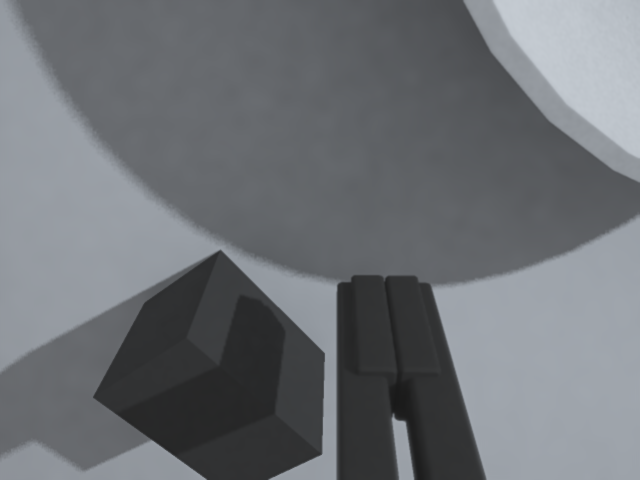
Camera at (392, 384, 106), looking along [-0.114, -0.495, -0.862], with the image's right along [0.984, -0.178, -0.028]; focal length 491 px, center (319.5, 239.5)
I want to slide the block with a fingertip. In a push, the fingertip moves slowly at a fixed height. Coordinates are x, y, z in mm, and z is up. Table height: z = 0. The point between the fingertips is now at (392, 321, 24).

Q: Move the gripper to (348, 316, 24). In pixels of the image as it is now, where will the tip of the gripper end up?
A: (189, 341)

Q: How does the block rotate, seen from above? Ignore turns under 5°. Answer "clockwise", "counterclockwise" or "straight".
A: counterclockwise

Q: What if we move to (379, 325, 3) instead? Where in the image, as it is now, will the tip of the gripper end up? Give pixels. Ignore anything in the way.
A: (323, 239)
